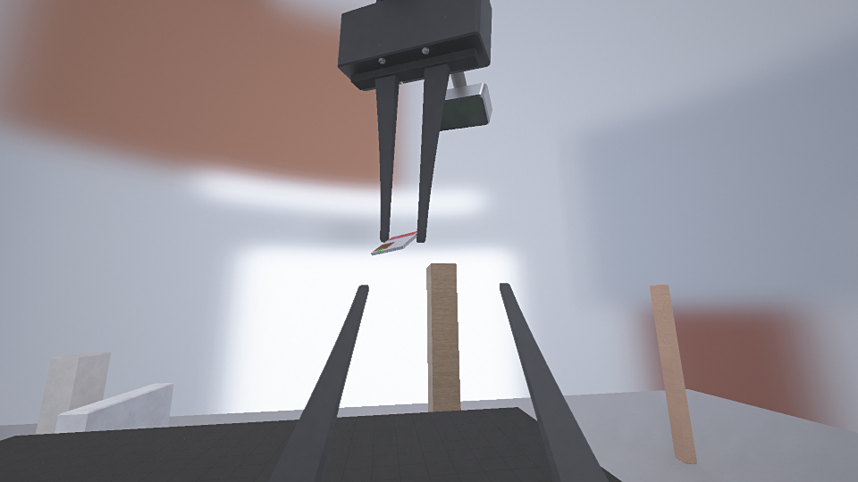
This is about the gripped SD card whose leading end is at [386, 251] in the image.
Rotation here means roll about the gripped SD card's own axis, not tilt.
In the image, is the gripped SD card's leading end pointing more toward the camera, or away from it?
toward

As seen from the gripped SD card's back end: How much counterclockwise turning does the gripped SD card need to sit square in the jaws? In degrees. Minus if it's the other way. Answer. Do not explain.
12

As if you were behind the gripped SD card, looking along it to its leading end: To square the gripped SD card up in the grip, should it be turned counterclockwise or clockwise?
counterclockwise

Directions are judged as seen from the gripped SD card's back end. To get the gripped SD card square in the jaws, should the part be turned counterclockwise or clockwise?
counterclockwise

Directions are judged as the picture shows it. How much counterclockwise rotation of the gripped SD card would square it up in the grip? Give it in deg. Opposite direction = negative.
-12
